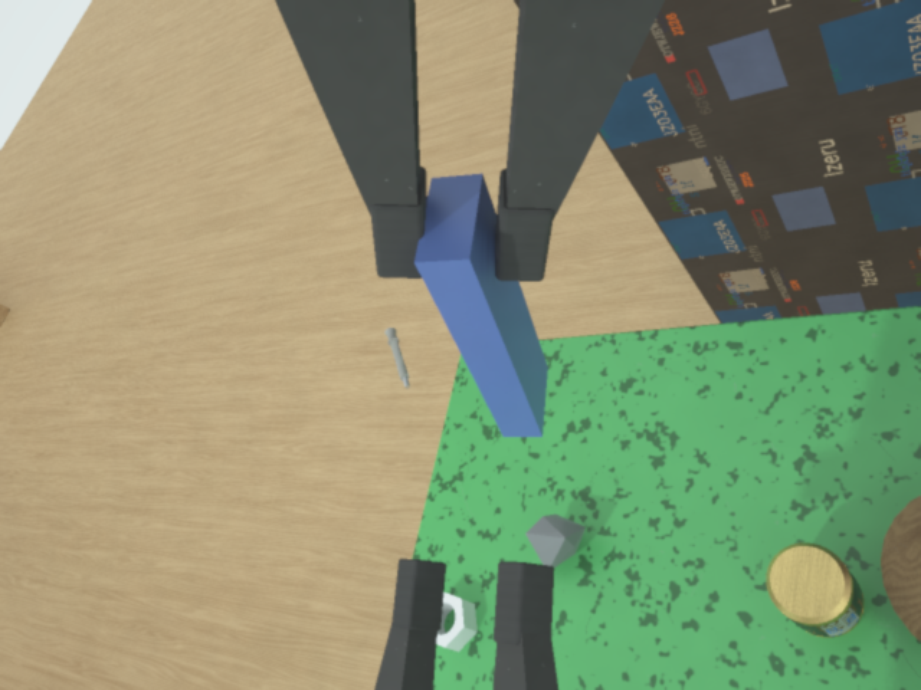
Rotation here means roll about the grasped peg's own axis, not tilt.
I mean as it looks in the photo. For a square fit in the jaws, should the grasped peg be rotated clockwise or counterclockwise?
Counterclockwise
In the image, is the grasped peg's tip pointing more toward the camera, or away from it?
Away
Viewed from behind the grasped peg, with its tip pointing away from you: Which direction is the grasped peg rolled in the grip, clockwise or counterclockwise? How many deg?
Clockwise, 6°
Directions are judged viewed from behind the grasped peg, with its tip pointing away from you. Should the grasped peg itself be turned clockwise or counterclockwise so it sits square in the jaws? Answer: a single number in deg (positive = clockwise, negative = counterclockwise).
-6
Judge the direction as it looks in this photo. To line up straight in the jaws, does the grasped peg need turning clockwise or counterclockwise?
Counterclockwise
